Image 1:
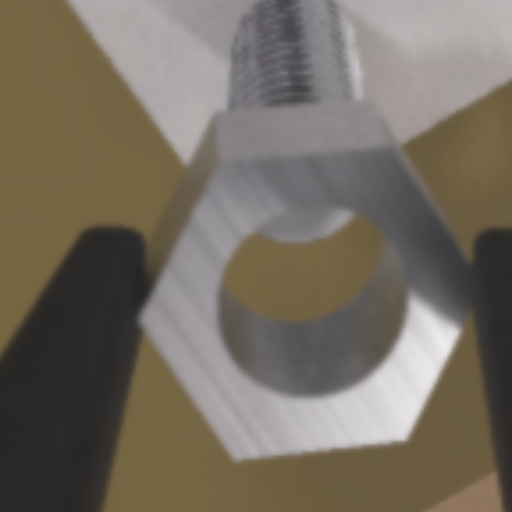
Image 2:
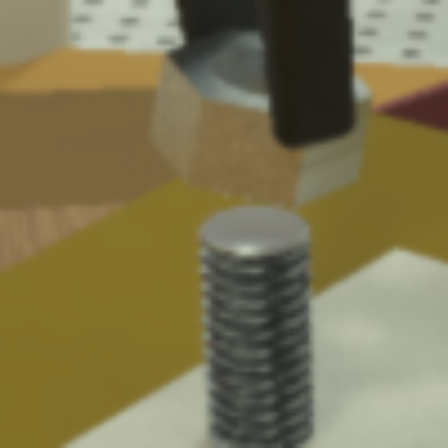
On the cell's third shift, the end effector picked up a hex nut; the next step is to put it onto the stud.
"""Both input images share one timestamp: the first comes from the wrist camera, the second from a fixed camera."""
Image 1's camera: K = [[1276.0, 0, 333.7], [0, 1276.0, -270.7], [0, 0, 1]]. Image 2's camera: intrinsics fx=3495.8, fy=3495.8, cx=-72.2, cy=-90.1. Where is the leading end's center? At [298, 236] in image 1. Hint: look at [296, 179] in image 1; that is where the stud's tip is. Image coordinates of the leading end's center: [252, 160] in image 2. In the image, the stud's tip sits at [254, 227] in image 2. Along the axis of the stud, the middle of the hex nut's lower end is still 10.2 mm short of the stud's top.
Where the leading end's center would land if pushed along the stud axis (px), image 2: [254, 227]
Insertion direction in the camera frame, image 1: [-0.04, -0.19, 0.98]
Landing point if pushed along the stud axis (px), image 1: [297, 179]
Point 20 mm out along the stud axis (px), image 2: [250, 96]
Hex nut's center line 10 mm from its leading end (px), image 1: [309, 283]
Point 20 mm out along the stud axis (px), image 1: [299, 300]
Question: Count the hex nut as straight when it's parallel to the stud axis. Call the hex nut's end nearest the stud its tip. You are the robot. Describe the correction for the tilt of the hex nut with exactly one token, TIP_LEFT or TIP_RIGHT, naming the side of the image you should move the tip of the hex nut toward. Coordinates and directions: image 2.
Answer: TIP_RIGHT
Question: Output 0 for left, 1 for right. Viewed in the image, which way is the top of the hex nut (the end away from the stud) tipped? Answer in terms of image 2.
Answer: 1
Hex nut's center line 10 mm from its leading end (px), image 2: [264, 96]
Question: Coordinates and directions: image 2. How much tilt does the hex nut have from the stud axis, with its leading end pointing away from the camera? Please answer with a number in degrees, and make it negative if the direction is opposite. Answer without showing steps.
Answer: 1.3
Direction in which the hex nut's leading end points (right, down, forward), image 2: [-0.12, 0.92, 0.36]
